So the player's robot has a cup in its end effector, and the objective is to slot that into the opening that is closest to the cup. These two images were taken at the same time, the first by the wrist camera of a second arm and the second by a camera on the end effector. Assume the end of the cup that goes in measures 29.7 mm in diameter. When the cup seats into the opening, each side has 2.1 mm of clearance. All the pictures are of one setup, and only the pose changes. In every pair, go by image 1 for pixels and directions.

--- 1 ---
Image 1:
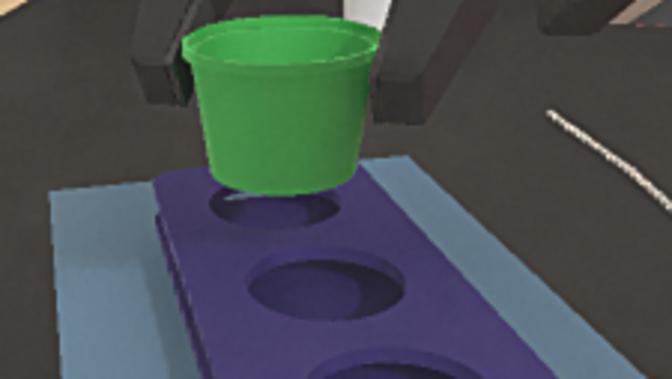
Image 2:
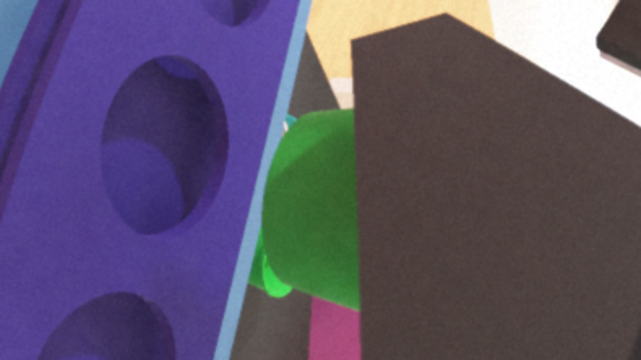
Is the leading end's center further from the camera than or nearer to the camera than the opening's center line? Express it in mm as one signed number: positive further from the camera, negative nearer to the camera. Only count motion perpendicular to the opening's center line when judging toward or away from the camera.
+2.0
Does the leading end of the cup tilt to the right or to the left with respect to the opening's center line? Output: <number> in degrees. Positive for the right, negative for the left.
0
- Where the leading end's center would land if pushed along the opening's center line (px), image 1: [283, 276]
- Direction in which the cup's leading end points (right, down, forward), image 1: [0.05, 0.91, 0.41]
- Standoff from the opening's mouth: 25.4 mm

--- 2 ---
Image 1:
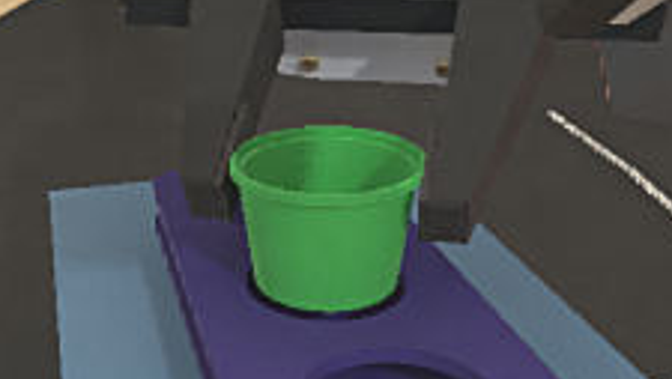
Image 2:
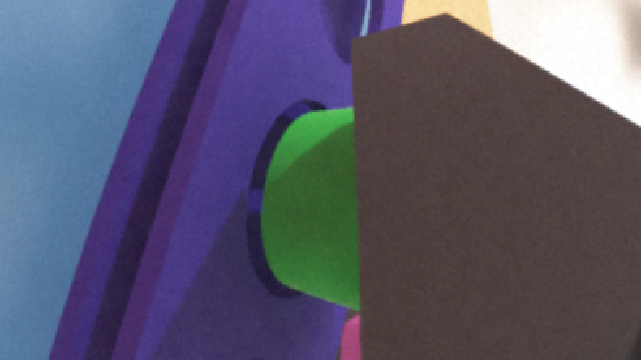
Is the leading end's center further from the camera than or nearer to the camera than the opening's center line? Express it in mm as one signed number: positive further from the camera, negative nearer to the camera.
0.0
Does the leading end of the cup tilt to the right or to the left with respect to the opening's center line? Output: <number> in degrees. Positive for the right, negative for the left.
0
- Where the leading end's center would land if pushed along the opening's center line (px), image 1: [325, 281]
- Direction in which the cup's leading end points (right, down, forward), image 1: [0.05, 0.91, 0.41]
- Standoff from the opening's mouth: 1.1 mm

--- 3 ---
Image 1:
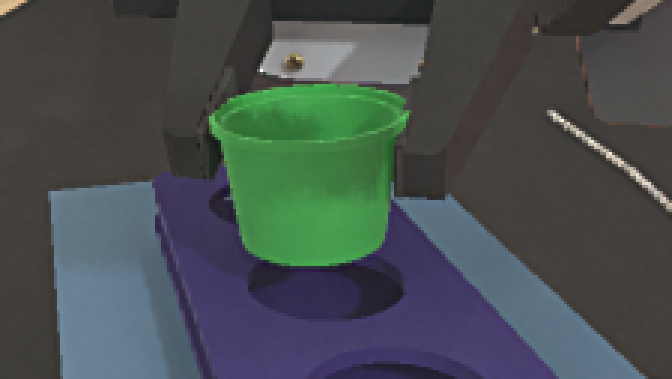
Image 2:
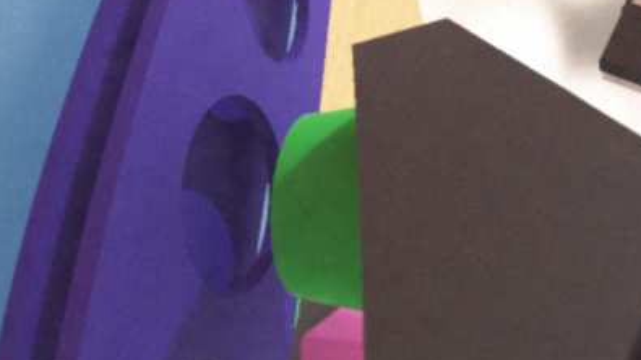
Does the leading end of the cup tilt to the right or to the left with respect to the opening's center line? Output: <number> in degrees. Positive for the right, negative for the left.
+2
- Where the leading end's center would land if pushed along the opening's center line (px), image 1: [312, 281]
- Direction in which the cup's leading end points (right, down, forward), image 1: [0.09, 0.92, 0.39]
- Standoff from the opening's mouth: 11.0 mm

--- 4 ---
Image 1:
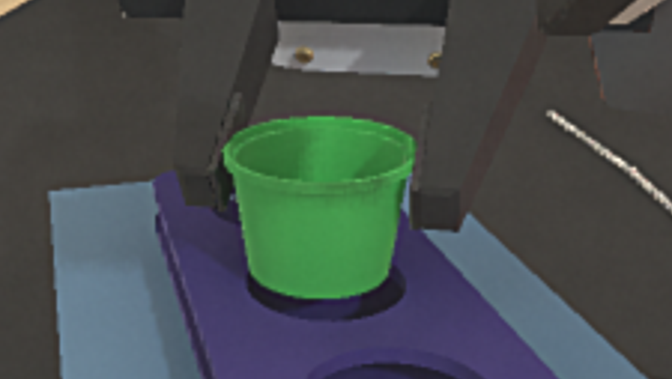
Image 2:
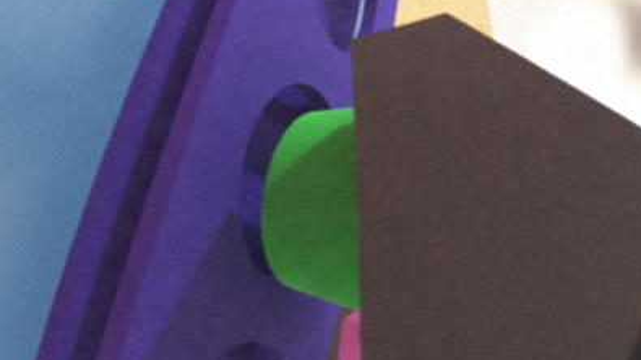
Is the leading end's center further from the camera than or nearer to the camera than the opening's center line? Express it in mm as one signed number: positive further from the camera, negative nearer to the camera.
+2.2
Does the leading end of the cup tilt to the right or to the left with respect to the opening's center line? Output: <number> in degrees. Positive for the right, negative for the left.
0
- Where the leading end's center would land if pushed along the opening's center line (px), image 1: [318, 276]
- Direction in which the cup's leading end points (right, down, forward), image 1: [0.05, 0.91, 0.41]
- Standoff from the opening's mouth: 2.7 mm

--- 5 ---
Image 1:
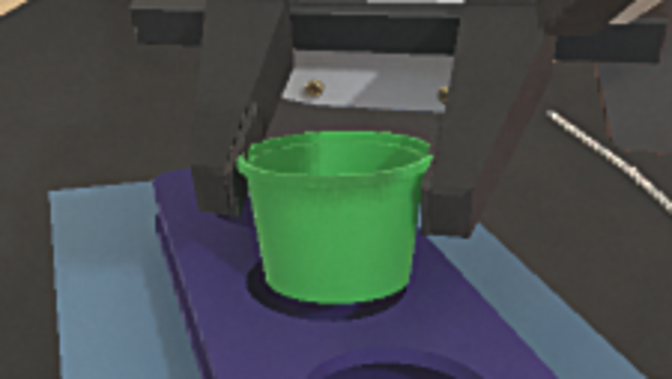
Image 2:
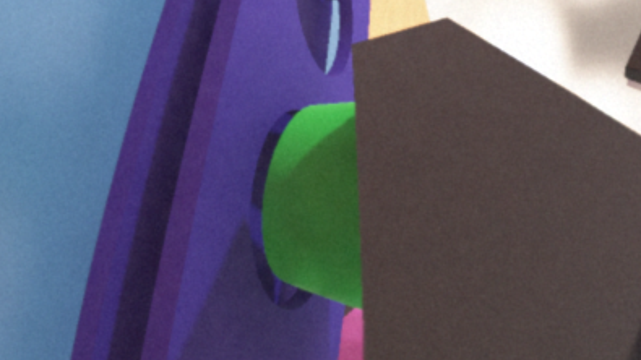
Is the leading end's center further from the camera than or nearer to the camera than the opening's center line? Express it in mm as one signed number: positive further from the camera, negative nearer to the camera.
-1.5
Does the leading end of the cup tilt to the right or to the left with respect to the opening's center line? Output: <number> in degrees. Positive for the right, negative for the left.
+2
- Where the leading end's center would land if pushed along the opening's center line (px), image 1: [336, 284]
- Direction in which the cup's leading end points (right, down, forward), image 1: [0.07, 0.95, 0.29]
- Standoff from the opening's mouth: 2.1 mm
